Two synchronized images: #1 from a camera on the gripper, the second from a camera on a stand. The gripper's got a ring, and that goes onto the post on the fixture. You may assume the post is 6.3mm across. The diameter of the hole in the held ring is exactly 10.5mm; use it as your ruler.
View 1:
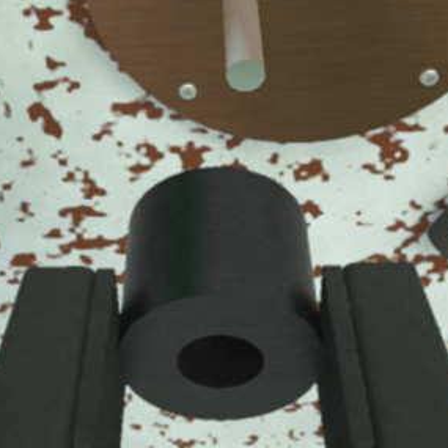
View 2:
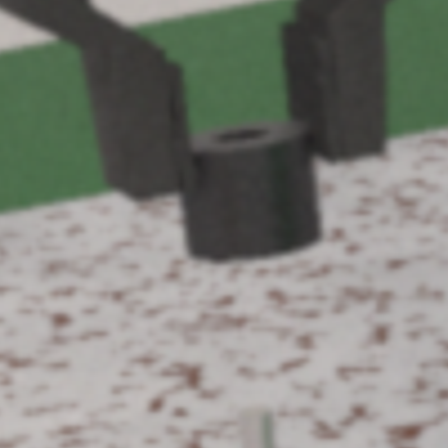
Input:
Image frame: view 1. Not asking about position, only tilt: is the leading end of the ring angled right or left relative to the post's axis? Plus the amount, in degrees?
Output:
0 degrees
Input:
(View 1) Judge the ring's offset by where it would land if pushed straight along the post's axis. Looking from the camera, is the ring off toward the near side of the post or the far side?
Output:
Far side
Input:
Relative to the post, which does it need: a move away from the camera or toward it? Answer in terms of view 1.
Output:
toward
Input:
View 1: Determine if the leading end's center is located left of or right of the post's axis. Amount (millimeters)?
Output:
5.4 mm left
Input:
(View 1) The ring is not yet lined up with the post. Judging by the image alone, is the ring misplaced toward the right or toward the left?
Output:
Toward the left
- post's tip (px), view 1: (245, 75)
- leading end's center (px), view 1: (217, 230)
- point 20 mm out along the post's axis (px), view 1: (251, 153)
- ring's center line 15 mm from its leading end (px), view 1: (219, 319)
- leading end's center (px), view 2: (254, 247)
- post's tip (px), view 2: (254, 411)
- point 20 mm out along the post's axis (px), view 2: (243, 308)
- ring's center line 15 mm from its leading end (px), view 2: (245, 168)
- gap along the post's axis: 29.7 mm
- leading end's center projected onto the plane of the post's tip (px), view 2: (271, 398)
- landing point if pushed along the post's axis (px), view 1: (214, 104)
